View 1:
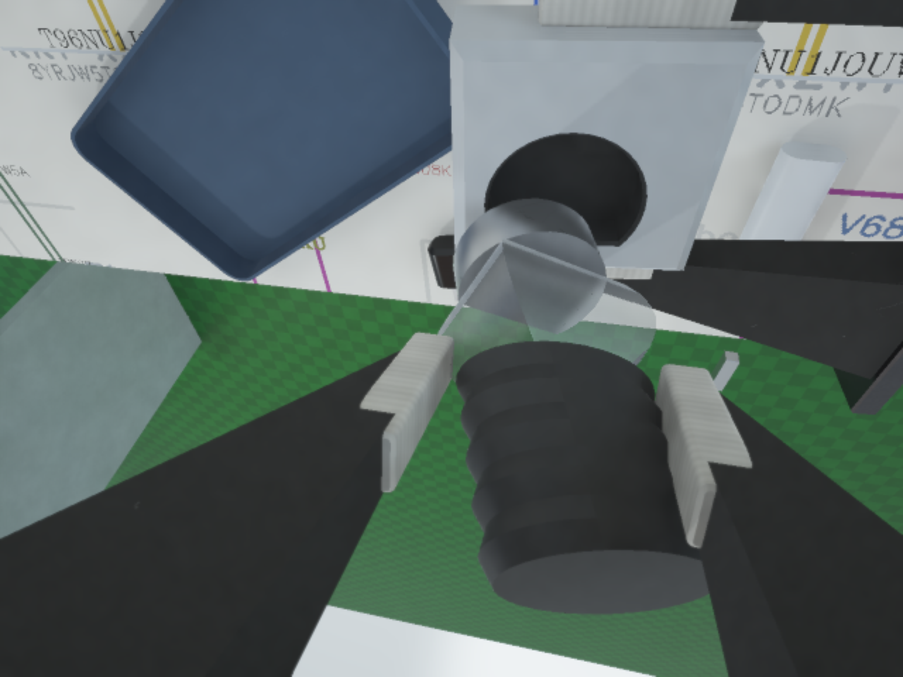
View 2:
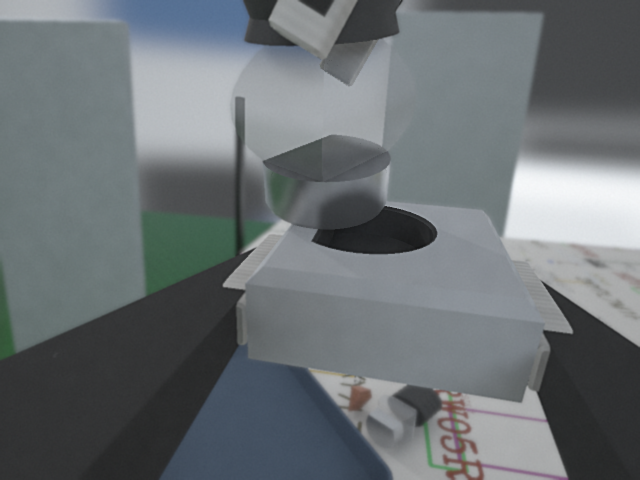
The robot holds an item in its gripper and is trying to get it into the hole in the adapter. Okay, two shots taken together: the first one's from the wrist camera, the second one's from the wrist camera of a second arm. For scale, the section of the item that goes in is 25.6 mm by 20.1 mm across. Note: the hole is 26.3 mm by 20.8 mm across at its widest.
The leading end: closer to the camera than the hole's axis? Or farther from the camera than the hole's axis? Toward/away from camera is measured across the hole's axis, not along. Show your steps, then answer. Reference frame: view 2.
View 2: leading end at [325, 199], hole at [364, 224]
View 1: leading end at [522, 254], hole at [563, 206]
Let g be the gap along the axis, d the offset away from view 2's camera, and s the offset to the right in view 2
s ≈ -8.2 mm
In view 2 it looks 4.6 mm out along the axis: 0.94 g + 0.35 d + 0.02 s = 4.6
In view 1 it looks -8.2 mm across the axis (right is positive): -1.0 d + 0.05 s = -8.2
Solving: g = 2.2 mm, d = 7.8 mm
Final answer: farther
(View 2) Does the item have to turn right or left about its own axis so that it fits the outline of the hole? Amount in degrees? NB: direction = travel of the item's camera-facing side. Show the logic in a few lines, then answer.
Across its leading end, its midline runs from [293, 187] to [362, 214]
Matched to the hole, that would run from [282, 195] to [370, 204]
So it's rolled about 29° left
Final answer: right, 29 degrees
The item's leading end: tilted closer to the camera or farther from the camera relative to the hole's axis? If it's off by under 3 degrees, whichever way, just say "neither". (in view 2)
farther
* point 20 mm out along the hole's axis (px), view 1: [570, 285]
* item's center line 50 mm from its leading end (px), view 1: [591, 509]
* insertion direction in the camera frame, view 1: [0.08, -0.74, 0.66]
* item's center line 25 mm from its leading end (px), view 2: [327, 75]
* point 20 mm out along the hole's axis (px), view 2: [373, 119]
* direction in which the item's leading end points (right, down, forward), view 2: [0.00, 0.84, 0.54]
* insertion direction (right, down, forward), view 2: [-0.03, 0.92, 0.39]
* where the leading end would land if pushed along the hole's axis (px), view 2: [325, 210]
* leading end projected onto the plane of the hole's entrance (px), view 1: [522, 247]
